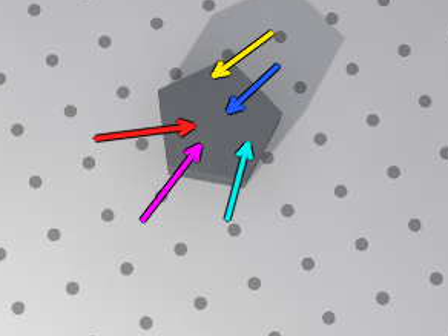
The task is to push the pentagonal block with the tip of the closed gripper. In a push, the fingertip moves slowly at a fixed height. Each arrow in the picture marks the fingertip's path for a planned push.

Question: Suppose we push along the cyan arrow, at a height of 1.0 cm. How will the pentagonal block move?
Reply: It slides, and turns counterclockwise by about 20° (seen from above).

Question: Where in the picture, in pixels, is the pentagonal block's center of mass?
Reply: (215, 125)

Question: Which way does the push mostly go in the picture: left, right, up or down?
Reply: up
